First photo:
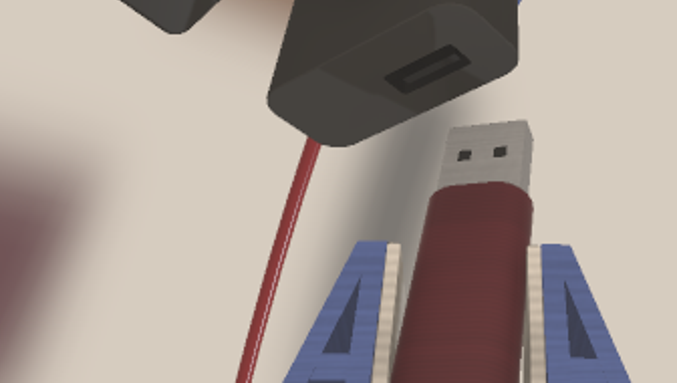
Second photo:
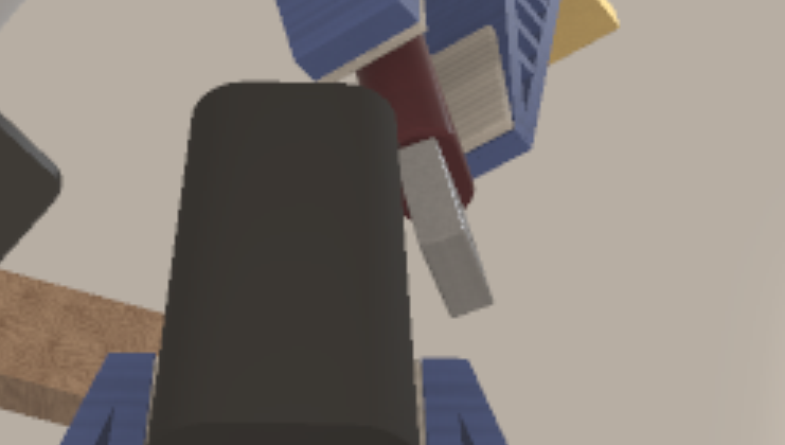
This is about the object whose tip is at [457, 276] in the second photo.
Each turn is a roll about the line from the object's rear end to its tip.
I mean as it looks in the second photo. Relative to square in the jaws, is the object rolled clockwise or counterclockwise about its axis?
clockwise
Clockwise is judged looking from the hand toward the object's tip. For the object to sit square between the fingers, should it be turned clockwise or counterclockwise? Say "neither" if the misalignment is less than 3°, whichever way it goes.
clockwise
